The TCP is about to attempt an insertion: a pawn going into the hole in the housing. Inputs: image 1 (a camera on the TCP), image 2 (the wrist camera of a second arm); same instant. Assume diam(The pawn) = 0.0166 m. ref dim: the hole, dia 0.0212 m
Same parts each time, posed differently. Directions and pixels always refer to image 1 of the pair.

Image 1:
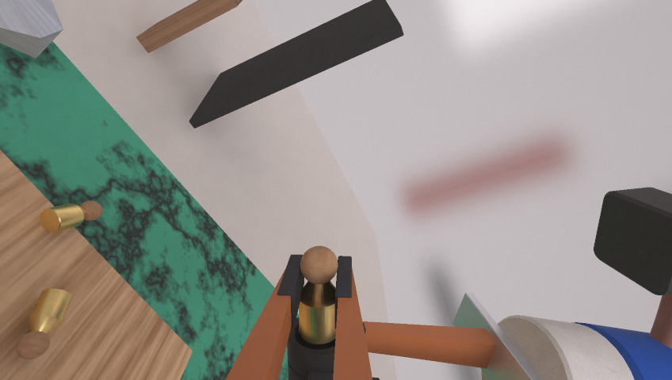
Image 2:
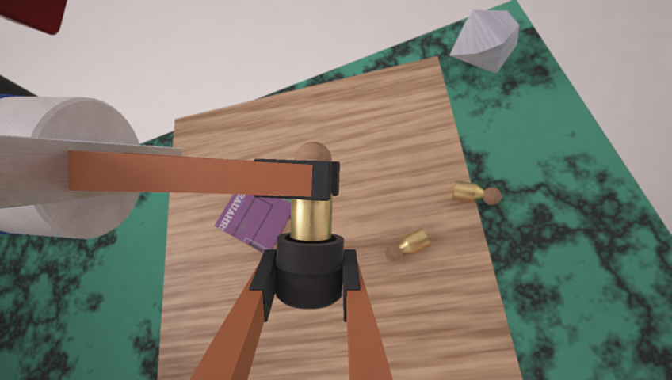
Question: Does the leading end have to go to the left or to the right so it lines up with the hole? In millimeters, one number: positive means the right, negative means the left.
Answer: 0.0

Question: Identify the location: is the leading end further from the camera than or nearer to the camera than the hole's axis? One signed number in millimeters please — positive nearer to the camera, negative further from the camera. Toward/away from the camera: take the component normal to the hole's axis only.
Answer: 0.0

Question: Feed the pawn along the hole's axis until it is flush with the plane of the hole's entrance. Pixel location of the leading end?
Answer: (319, 331)

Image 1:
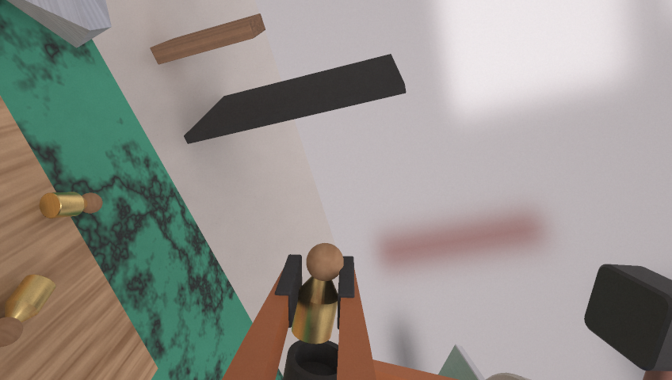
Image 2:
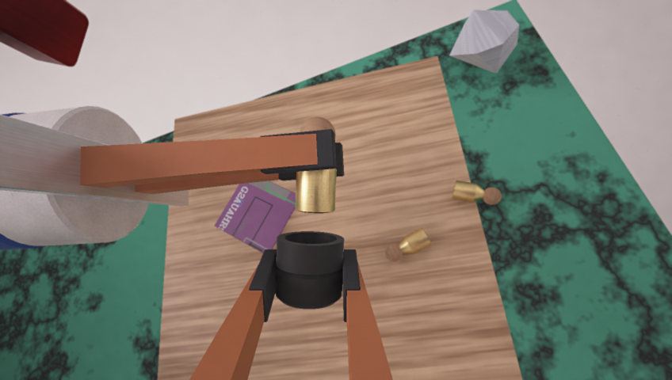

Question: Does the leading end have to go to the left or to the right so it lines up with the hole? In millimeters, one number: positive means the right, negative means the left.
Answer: 5.5

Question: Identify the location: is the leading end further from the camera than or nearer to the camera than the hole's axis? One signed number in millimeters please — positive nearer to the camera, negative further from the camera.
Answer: -0.1

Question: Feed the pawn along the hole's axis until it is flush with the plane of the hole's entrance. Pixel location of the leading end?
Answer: (306, 354)

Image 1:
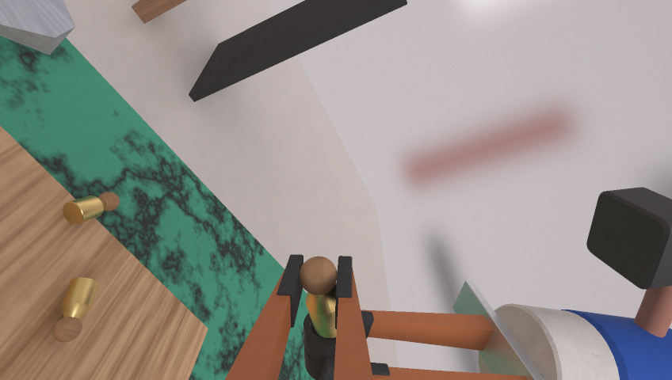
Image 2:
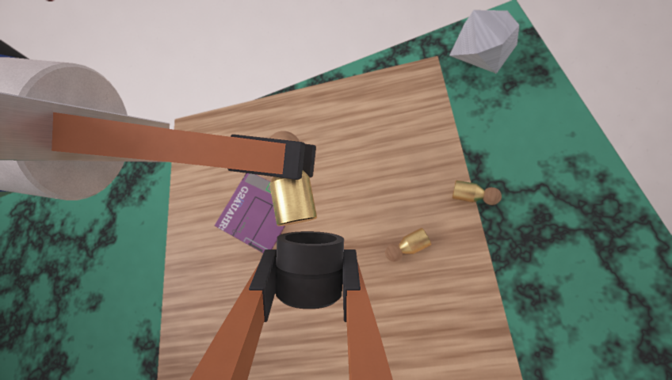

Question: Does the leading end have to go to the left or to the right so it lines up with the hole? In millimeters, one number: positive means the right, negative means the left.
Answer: 0.3

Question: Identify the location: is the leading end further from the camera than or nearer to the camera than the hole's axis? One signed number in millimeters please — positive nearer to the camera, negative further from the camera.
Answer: 5.8

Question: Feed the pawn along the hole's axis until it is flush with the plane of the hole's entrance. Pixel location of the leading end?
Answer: (332, 331)

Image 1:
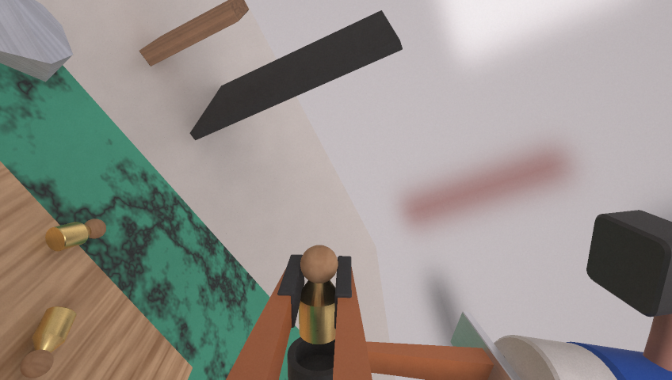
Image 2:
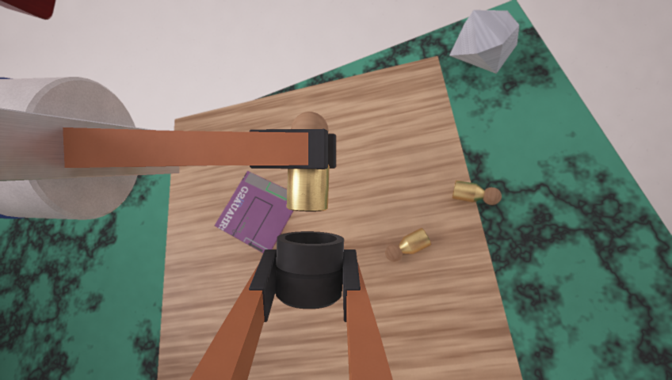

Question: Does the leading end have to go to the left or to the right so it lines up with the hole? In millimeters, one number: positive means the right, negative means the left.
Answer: 0.0

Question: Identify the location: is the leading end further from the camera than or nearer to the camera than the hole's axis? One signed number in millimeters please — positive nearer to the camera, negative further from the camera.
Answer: 1.8

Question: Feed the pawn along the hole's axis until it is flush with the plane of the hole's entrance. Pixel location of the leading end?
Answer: (319, 355)

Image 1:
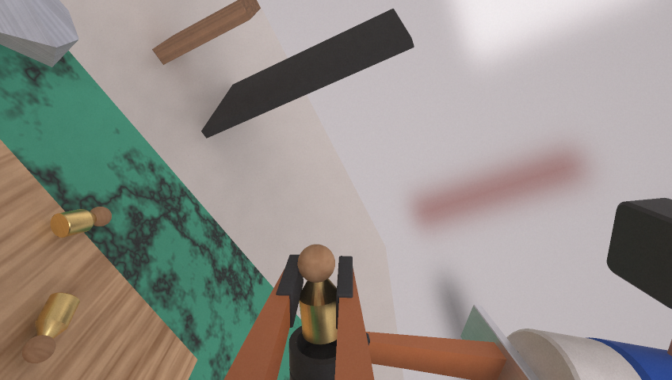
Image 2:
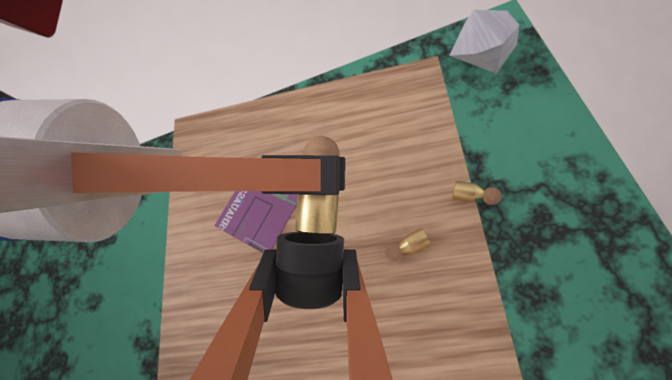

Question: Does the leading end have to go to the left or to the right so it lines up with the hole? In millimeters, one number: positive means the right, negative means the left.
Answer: -0.3

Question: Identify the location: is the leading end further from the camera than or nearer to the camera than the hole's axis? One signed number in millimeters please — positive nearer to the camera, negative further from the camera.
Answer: -1.9

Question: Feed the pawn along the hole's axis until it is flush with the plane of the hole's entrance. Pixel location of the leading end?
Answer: (322, 337)
